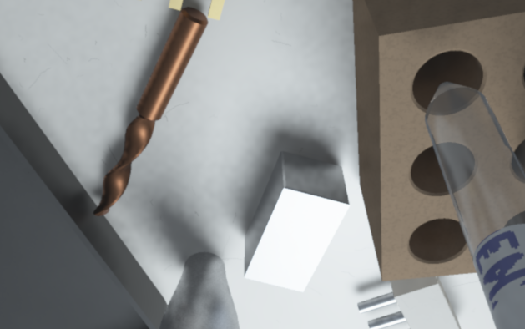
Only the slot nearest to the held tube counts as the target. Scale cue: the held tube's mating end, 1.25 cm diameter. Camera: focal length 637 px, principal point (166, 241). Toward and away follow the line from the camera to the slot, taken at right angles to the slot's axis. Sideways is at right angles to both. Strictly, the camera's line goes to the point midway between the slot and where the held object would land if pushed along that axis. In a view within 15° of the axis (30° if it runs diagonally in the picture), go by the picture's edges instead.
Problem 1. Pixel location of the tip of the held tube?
(445, 88)
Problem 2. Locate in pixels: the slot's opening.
(447, 83)
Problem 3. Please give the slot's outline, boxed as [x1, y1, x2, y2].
[413, 51, 483, 113]
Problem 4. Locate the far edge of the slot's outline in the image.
(460, 108)
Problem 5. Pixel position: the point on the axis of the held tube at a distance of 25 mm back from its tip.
(471, 150)
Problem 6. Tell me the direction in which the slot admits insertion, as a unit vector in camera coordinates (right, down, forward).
[0.10, -0.64, 0.76]
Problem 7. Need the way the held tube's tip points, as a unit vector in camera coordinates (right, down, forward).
[0.12, -0.66, 0.74]
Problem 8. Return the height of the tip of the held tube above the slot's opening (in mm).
9.6
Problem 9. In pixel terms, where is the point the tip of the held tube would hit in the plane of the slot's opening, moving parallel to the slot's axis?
(435, 69)
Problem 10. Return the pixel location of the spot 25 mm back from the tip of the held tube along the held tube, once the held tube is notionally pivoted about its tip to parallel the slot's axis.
(475, 147)
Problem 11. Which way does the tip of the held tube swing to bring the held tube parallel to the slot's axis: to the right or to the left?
Left
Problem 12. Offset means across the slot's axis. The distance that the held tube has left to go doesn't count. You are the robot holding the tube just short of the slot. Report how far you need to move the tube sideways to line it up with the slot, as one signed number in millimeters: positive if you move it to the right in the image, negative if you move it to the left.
+0.9 mm
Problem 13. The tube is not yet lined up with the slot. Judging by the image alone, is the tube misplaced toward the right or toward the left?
Toward the left
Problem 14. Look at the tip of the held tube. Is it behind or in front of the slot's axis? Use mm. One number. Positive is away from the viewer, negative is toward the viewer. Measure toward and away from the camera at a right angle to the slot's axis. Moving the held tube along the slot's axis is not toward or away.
-4.9
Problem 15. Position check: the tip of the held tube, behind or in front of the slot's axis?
In front
